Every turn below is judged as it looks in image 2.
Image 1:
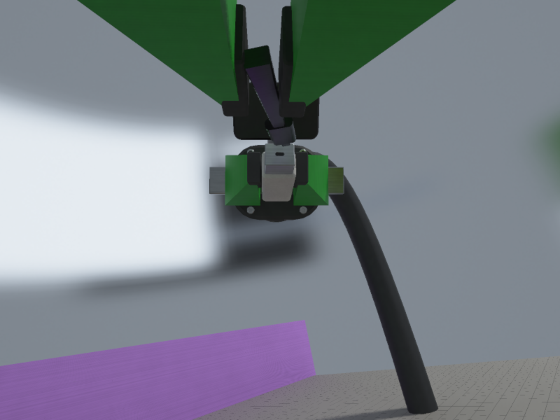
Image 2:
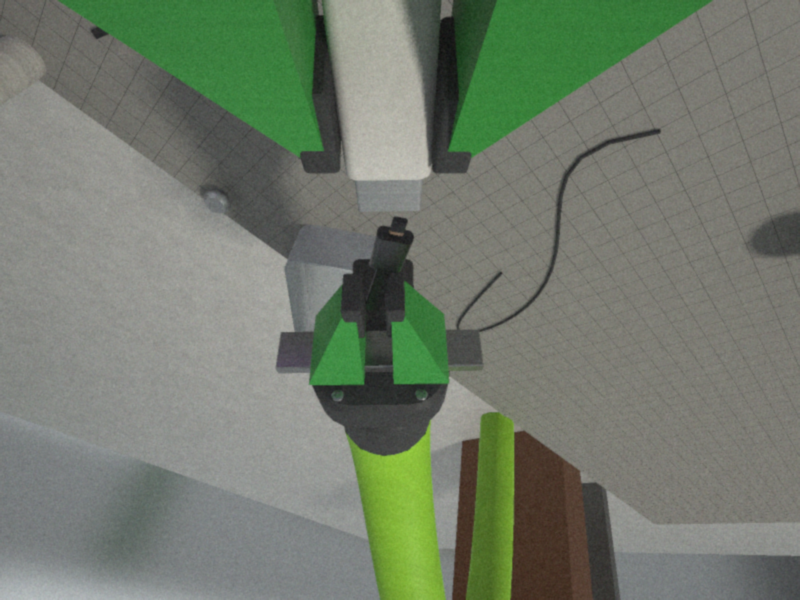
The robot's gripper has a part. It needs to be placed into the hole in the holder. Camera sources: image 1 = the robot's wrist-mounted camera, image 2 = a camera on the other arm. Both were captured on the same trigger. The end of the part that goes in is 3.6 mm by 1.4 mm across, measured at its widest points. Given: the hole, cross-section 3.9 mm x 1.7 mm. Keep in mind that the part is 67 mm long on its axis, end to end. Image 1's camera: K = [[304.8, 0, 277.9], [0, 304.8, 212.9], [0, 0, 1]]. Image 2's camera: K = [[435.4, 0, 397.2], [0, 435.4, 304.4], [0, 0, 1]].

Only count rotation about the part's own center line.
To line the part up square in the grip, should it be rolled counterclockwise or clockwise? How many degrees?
counterclockwise, 8°

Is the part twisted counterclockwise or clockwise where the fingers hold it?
clockwise
